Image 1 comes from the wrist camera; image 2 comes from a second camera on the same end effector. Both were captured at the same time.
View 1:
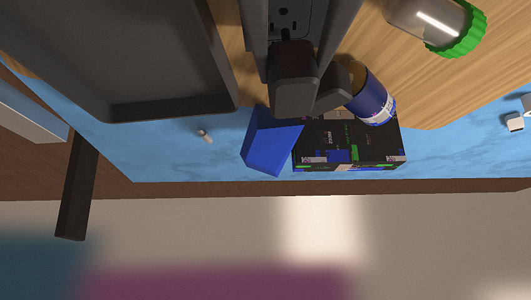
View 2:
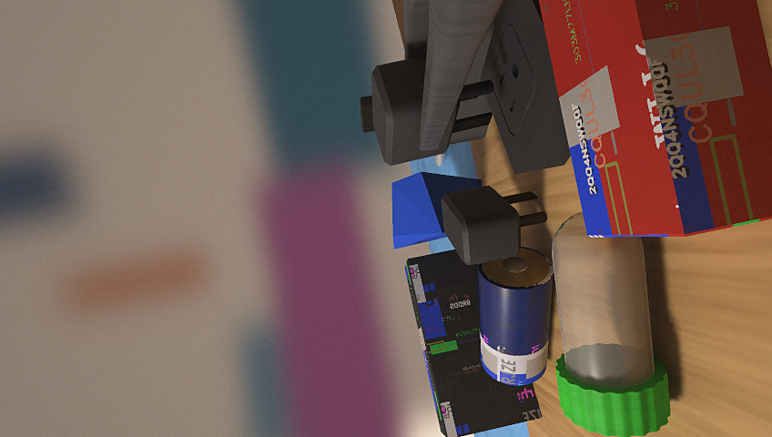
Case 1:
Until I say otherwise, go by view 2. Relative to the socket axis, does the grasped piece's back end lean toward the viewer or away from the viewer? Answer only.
Toward
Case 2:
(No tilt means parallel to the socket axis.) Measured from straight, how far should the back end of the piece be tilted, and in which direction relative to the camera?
2°, away from the camera
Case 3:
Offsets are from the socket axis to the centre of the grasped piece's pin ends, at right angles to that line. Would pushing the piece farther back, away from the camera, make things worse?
Yes
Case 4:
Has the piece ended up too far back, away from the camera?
Yes
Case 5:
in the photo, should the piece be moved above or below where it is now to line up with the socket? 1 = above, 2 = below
1
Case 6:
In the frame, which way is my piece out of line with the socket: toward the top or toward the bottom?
bottom
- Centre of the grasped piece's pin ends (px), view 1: (284, 37)
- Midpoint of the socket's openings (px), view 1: (283, 19)
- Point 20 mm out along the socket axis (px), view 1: (285, 49)
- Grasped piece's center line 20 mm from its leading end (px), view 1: (288, 67)
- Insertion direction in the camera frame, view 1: [-0.04, -0.93, 0.36]
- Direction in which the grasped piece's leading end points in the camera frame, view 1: [-0.10, -0.93, 0.37]
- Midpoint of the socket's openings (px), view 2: (511, 81)
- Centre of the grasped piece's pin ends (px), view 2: (488, 96)
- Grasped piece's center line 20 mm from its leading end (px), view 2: (436, 107)
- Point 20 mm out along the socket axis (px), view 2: (457, 91)
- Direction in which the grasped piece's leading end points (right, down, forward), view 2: [0.97, -0.24, 0.10]
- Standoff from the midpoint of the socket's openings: 7.5 mm
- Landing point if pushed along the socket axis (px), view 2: (507, 92)
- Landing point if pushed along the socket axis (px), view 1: (283, 27)
